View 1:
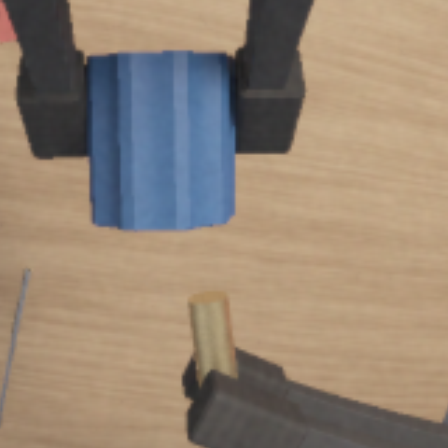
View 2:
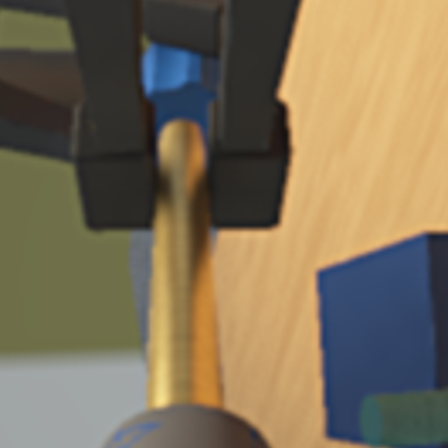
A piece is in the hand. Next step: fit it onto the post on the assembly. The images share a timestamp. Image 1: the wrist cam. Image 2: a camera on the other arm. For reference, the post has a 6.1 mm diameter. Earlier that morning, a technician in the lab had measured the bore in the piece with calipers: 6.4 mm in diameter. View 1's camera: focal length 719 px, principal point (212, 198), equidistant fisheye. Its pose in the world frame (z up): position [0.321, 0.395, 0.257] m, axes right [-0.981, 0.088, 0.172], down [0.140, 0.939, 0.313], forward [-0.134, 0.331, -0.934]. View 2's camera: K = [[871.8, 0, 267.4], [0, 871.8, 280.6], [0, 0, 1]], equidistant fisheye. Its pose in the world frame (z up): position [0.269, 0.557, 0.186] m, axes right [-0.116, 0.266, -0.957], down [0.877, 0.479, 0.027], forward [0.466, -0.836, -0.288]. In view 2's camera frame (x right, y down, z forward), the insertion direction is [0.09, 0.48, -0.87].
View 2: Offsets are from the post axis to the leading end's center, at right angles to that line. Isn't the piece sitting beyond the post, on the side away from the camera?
Yes

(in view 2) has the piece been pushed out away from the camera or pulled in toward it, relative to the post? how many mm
pushed out away from the camera, 5.1 mm

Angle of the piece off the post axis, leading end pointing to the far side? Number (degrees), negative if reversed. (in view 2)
6.0

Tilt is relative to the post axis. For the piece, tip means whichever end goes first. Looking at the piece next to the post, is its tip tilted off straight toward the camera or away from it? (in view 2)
Its tip is tilted off away from the camera.
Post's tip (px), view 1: (207, 297)
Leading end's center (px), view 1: (162, 218)
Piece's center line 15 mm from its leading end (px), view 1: (160, 115)
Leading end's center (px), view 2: (187, 145)
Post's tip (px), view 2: (182, 141)
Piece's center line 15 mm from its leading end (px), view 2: (187, 107)
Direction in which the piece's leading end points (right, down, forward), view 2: [0.07, 0.57, -0.82]
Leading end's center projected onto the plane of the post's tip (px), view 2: (187, 175)
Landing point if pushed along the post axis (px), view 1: (173, 300)
